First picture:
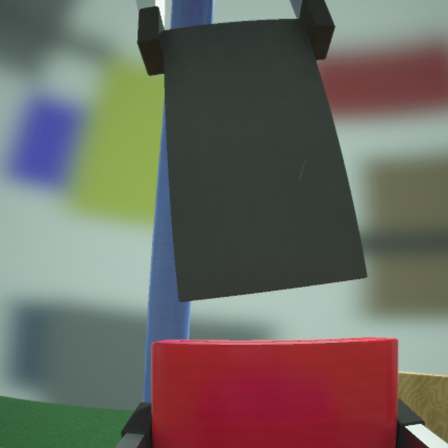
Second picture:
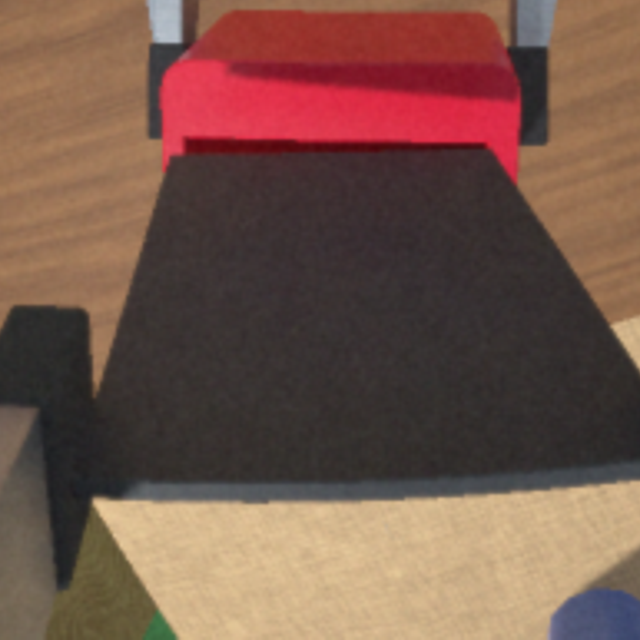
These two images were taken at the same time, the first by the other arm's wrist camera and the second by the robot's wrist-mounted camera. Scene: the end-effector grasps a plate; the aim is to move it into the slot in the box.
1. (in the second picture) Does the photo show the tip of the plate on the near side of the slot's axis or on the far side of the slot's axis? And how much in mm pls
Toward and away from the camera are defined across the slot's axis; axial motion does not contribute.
Near side, 3 mm
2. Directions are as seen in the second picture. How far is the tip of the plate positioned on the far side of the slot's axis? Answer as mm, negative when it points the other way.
-3
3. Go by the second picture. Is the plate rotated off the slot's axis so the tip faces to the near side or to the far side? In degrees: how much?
Far side, 1.9°
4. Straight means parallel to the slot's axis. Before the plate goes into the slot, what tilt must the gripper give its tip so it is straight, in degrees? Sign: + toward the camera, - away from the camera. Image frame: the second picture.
+1.9°
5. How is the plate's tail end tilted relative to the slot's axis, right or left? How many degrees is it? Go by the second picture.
Right, 6.8°
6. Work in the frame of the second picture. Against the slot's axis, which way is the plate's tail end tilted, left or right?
Right
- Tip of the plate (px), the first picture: (275, 290)
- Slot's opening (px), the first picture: (277, 341)
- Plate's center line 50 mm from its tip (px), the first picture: (251, 127)
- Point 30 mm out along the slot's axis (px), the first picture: (275, 234)
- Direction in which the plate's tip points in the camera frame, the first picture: [0.12, 0.97, -0.20]
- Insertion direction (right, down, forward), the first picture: [0.00, 0.98, -0.20]
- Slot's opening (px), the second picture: (334, 150)
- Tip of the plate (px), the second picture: (332, 158)
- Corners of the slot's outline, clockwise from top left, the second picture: (183, 137), (488, 142), (487, 160), (183, 154)
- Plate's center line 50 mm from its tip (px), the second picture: (352, 276)
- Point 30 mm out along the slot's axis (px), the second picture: (319, 206)
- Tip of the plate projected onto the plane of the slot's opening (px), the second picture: (337, 135)
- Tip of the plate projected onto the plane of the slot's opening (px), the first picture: (276, 342)
